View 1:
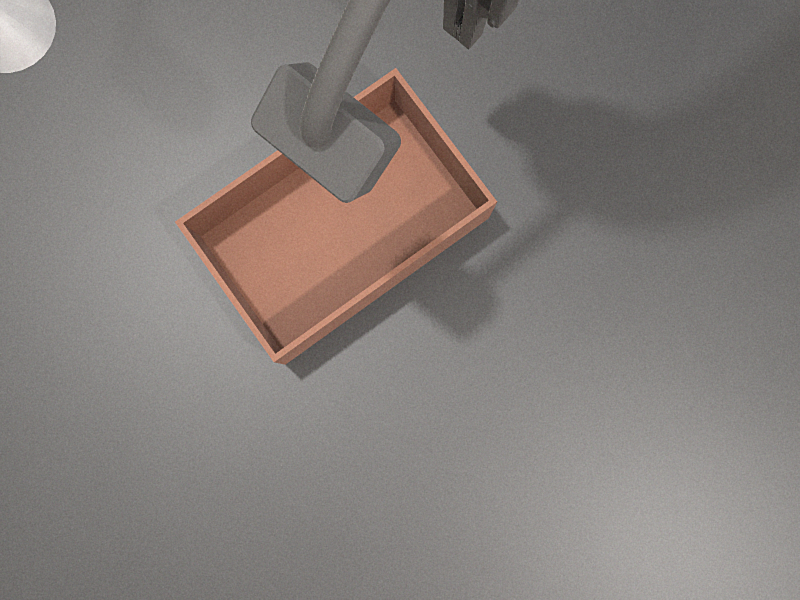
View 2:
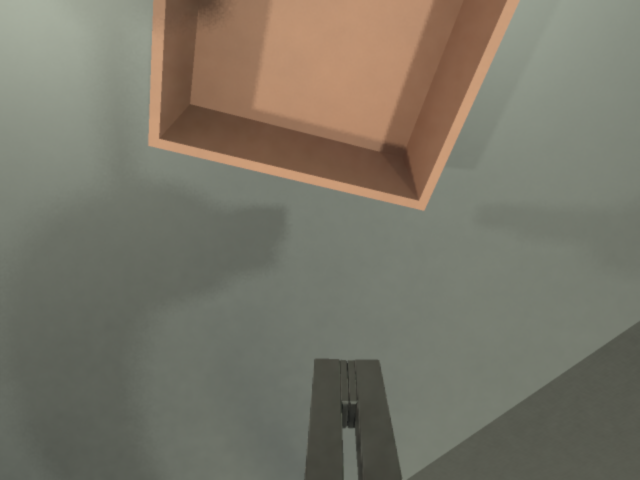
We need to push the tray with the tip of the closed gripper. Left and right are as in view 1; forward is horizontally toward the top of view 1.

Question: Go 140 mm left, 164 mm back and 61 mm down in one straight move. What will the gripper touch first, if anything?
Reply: Nothing
